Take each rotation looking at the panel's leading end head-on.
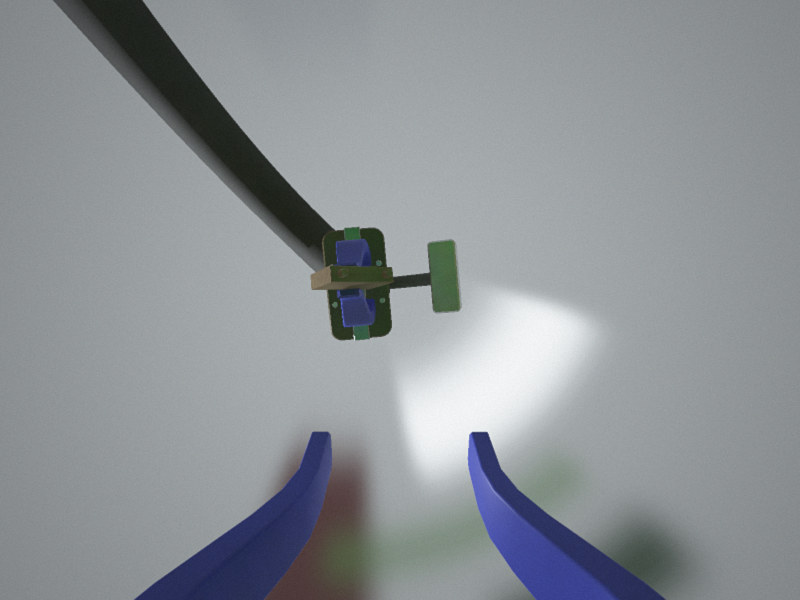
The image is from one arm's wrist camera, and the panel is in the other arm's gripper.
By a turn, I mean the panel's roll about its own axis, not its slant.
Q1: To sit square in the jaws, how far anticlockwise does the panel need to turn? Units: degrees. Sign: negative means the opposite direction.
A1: 4
